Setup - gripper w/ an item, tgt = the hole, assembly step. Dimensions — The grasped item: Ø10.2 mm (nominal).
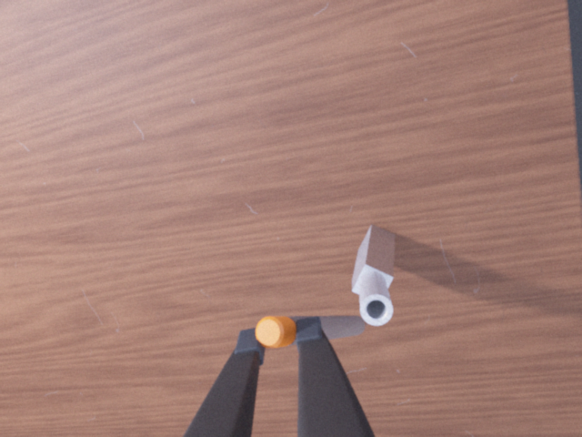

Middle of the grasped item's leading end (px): (366, 324)
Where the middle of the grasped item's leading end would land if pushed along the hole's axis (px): (366, 314)
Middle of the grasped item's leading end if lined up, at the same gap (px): (377, 319)
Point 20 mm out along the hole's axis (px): (378, 321)
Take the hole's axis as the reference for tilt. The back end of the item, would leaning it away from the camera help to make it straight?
Yes
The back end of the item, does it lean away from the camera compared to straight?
No
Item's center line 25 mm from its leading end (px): (355, 325)
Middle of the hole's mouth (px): (376, 310)
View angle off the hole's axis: 19°
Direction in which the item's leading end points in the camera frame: [0.39, 0.18, 0.91]
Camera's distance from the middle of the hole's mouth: 30.1 cm
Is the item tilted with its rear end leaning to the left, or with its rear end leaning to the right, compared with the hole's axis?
Left
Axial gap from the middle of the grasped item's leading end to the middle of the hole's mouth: 16.0 mm
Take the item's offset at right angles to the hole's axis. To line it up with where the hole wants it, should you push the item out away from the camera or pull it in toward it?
Pull in
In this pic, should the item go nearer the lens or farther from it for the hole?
Nearer
